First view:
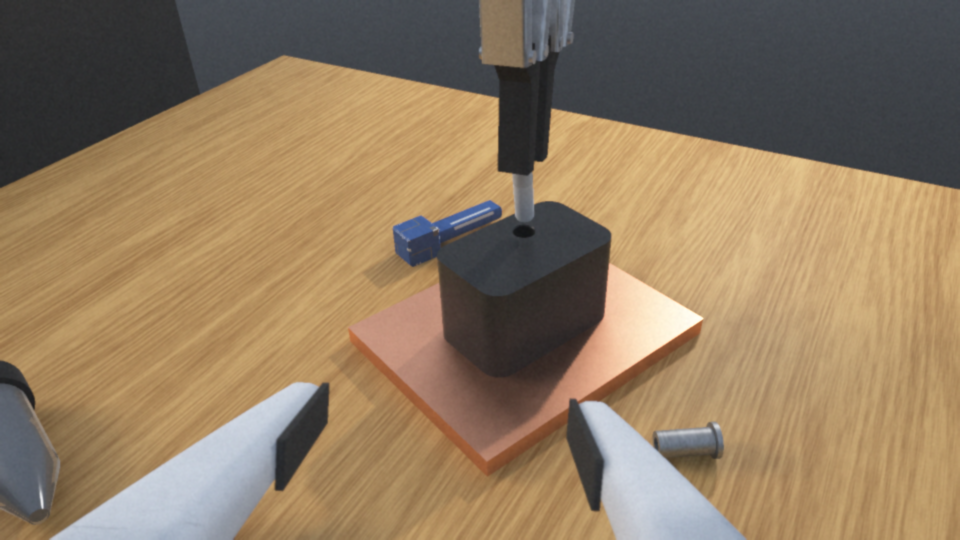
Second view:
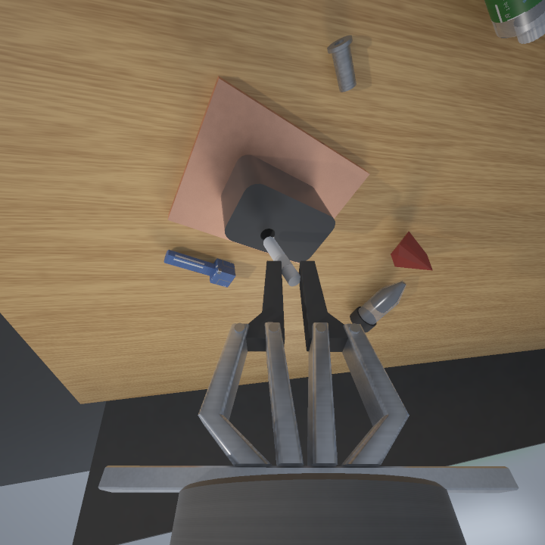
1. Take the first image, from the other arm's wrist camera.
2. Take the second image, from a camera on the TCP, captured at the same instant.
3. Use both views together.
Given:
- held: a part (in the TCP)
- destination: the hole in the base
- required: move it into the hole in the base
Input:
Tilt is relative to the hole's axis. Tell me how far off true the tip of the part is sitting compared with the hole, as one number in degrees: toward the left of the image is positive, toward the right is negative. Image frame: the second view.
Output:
11°
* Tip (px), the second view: (268,241)
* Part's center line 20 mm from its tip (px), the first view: (522,181)
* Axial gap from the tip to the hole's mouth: 0.0072 m
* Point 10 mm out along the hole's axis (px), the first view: (524,211)
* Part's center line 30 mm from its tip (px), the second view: (287,270)
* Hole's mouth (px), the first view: (523,231)
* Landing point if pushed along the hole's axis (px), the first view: (524,230)
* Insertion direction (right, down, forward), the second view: [-0.18, -0.70, 0.69]
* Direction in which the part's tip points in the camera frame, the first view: [0.09, 0.67, 0.73]
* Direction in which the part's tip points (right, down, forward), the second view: [-0.38, -0.65, 0.66]
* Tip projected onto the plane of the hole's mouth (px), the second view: (266,235)
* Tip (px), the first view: (524,216)
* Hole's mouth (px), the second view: (268,235)

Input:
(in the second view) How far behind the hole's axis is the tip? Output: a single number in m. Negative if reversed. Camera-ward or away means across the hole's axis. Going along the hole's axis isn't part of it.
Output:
-0.0003

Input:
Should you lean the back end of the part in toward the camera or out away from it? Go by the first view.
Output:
away

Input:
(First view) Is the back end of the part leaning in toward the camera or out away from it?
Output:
toward
